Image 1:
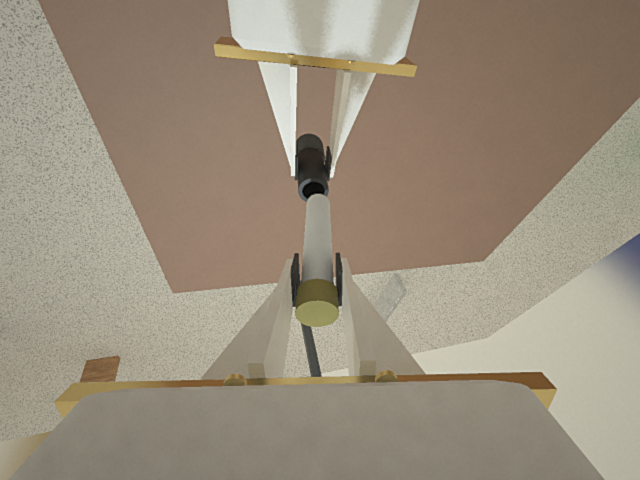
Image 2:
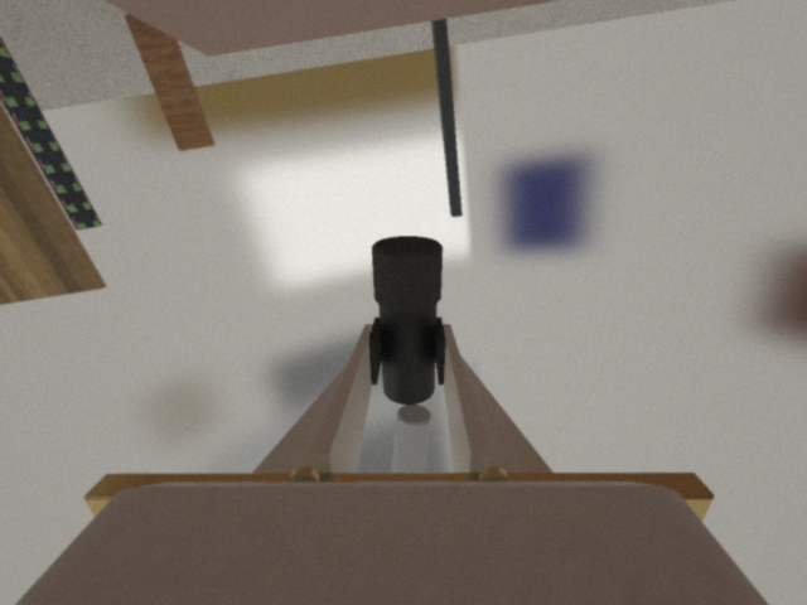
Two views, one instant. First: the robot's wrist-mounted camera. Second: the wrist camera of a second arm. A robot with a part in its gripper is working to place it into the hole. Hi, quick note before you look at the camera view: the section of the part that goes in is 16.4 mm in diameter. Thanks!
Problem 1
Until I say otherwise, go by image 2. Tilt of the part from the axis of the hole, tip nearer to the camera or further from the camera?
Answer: further
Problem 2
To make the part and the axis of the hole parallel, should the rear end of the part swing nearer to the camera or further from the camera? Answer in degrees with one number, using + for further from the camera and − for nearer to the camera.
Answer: 8.4
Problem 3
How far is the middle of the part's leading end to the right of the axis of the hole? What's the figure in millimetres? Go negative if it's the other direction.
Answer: 2.5
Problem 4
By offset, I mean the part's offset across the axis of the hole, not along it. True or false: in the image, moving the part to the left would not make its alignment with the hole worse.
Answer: True
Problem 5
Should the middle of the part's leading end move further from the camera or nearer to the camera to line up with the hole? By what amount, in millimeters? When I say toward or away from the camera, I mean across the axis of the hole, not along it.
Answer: further, 0.5 mm
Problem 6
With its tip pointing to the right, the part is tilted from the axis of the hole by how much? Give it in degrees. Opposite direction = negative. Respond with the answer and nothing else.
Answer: 5.5
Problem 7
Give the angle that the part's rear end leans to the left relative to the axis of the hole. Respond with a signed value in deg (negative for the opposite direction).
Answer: 5.5
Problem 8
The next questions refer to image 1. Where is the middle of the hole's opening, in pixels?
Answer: (313, 191)
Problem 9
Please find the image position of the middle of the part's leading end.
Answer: (318, 203)
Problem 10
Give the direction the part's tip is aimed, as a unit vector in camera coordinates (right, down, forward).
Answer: [-0.03, -0.65, 0.76]
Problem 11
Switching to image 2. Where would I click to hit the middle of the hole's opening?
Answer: (408, 387)
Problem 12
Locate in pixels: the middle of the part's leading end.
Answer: (414, 413)
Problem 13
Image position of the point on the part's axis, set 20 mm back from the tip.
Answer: (410, 448)
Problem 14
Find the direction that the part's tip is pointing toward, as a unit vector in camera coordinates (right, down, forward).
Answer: [0.09, -0.95, -0.30]
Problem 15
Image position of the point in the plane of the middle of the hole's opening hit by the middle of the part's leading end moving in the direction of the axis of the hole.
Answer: (414, 387)
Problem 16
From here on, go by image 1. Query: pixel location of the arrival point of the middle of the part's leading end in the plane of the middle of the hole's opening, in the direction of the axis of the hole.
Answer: (316, 190)
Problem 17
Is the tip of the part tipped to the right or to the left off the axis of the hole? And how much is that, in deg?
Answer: right, 4.0°
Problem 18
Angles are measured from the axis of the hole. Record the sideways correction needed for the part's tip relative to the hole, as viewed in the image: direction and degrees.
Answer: Left, 4.0°
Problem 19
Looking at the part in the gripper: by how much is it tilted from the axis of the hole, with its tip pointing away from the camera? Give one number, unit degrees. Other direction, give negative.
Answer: 9.2
